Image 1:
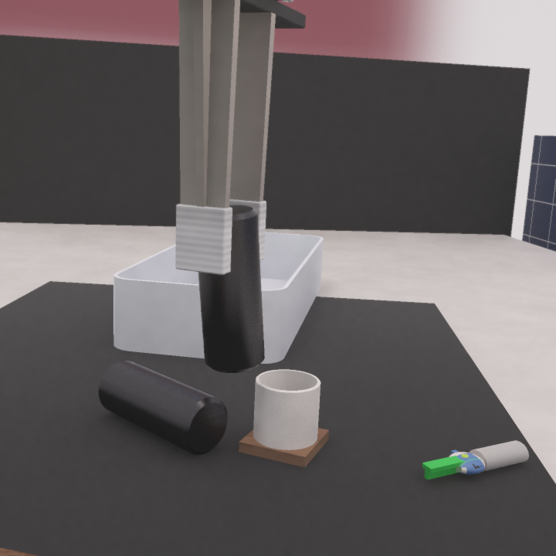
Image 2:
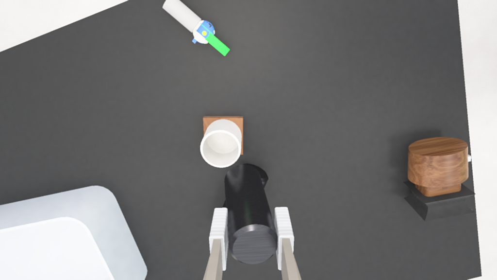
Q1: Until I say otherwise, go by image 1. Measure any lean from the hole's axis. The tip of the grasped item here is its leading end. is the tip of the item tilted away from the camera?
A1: yes
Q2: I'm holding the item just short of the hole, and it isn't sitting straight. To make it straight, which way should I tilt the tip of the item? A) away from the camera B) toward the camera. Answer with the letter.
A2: B
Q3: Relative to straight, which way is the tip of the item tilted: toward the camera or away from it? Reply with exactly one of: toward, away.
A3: away
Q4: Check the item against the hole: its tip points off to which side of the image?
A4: Right
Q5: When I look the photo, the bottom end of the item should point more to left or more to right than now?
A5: left
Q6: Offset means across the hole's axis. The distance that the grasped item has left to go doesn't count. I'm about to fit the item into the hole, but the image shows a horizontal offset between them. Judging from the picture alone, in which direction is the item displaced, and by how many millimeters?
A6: Left, 24.1 mm.
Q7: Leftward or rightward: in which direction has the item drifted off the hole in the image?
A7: Leftward
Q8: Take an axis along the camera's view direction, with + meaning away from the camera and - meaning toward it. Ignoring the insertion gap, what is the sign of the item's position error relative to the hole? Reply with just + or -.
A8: -
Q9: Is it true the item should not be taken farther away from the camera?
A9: No
